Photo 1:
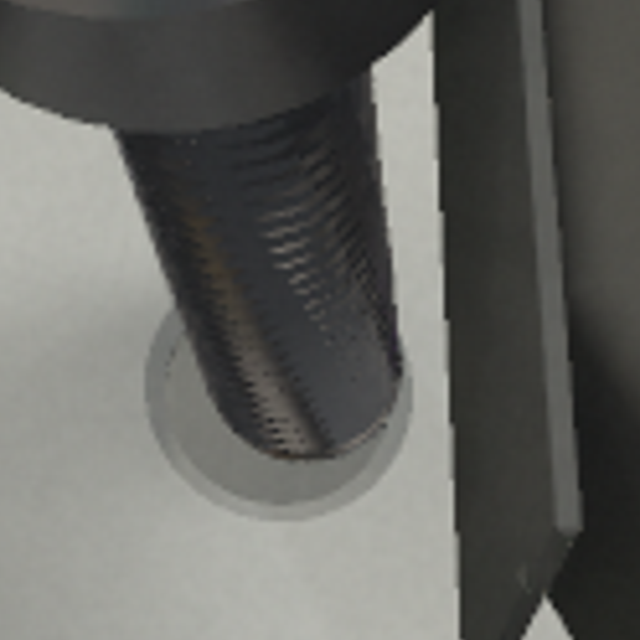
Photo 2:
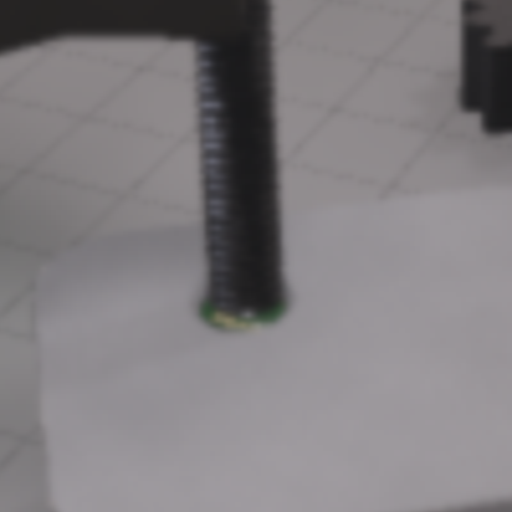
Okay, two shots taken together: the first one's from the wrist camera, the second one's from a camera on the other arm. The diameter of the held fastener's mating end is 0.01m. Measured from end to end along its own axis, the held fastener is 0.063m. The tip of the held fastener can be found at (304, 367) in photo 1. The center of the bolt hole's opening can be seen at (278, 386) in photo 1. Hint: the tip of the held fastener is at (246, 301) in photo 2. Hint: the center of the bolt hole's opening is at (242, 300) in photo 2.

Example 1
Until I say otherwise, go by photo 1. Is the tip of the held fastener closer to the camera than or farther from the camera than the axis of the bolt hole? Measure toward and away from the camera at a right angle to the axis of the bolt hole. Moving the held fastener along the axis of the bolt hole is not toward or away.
farther
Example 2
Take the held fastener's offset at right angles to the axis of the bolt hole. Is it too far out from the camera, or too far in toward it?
Too far out from the camera, 1.0 mm.
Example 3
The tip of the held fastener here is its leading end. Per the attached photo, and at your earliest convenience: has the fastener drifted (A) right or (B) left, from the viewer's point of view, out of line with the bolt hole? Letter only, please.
A
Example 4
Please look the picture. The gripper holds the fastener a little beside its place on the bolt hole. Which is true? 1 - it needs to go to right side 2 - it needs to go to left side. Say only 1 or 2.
2
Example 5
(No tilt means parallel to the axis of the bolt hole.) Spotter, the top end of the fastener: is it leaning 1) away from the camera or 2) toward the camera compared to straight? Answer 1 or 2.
2
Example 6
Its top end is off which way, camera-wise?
Toward the camera.
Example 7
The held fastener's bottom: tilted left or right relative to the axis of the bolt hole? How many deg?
7.5 deg right
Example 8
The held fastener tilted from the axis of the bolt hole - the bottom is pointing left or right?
right
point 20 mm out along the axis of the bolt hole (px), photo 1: (304, 249)
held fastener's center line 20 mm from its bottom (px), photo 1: (271, 229)
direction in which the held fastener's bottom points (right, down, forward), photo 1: [0.13, 0.49, 0.86]
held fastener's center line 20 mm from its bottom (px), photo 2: (239, 157)
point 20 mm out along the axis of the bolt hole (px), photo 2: (233, 167)
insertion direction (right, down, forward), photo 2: [0.02, 0.84, 0.54]
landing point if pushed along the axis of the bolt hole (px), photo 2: (247, 305)
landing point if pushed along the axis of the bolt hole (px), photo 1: (303, 372)
